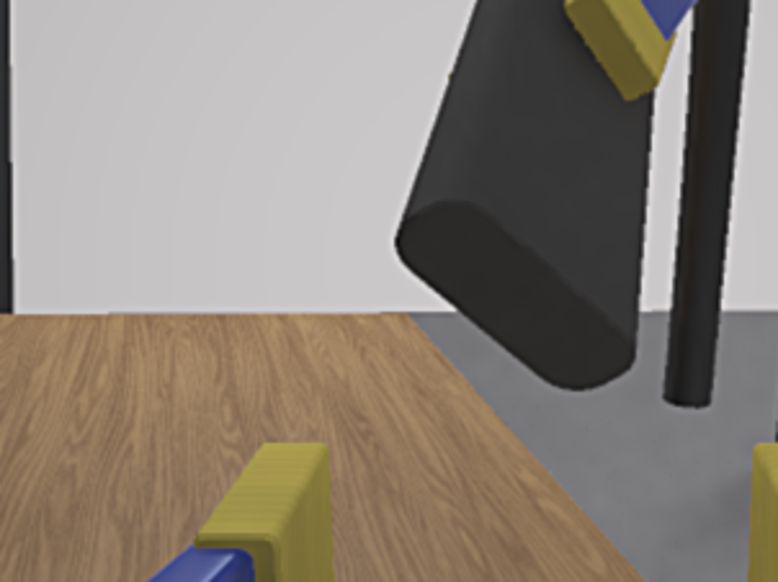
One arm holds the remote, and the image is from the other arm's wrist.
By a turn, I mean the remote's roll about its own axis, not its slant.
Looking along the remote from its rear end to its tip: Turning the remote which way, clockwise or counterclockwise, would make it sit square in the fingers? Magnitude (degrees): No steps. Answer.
6° counterclockwise
